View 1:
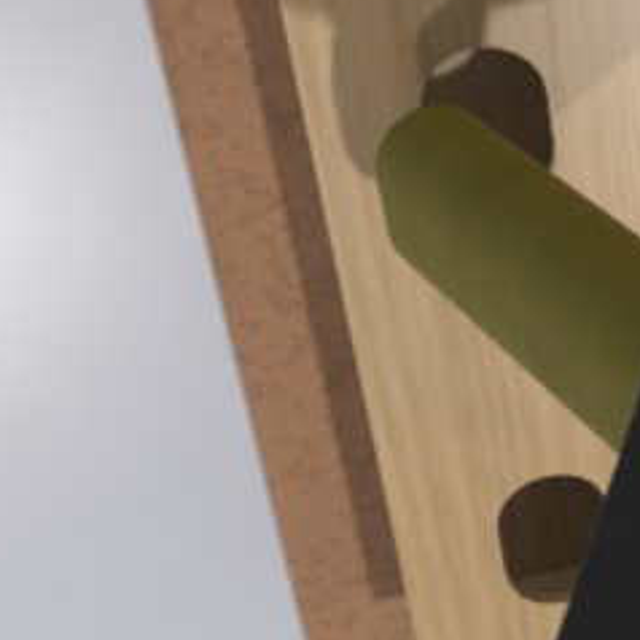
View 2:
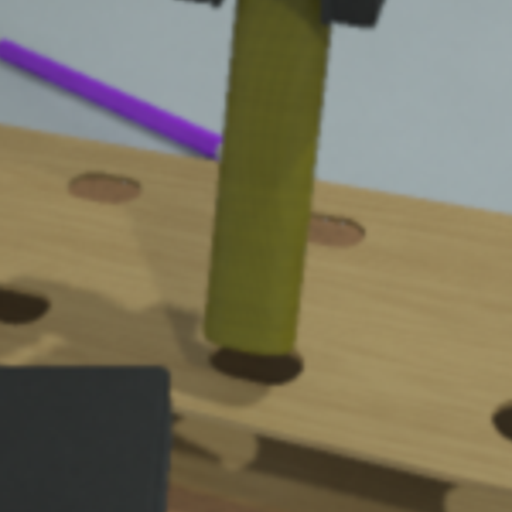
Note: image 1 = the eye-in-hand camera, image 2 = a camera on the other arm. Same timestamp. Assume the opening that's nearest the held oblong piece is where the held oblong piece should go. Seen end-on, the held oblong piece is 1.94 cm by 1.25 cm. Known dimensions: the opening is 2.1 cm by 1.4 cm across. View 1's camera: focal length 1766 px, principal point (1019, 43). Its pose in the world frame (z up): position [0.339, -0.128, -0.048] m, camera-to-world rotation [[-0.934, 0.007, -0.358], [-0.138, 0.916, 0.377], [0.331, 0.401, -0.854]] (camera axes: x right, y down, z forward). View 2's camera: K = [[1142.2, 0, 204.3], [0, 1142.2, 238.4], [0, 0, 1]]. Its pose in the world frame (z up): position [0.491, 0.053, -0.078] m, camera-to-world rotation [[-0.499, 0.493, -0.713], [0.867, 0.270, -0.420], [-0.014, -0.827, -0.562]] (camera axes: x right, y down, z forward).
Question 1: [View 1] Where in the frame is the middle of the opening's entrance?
(489, 129)
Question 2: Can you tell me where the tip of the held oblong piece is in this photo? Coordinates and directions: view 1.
(434, 184)
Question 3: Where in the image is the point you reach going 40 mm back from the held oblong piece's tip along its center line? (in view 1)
(615, 332)
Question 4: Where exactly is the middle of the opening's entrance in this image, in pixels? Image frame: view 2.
(256, 360)
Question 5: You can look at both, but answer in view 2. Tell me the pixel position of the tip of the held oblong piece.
(248, 343)
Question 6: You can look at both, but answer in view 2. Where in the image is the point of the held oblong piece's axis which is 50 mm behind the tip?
(274, 100)
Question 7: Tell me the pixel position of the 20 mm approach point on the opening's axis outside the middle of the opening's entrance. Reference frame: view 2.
(257, 285)
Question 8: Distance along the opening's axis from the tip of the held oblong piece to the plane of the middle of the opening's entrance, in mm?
10.0 mm
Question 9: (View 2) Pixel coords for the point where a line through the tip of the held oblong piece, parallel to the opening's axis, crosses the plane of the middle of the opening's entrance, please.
(248, 379)
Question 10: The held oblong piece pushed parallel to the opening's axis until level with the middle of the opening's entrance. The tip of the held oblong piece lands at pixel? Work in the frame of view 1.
(430, 143)
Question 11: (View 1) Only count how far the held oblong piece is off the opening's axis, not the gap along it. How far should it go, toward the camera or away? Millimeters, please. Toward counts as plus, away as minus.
+0.7 mm
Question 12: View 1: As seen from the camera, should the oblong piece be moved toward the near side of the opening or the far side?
near
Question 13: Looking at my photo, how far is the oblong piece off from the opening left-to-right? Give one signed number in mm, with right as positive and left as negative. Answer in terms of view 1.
-6.6 mm
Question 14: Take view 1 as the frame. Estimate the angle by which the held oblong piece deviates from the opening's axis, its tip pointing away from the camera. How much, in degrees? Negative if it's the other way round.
+2
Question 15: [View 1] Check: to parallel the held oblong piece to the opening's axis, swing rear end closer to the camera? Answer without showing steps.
No
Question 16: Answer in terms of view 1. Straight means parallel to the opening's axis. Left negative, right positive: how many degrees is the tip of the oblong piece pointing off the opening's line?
-22°
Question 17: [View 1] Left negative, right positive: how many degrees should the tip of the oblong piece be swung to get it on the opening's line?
22°
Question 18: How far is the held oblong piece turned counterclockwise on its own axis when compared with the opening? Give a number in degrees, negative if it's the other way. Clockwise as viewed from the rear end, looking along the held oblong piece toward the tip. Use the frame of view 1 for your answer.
0
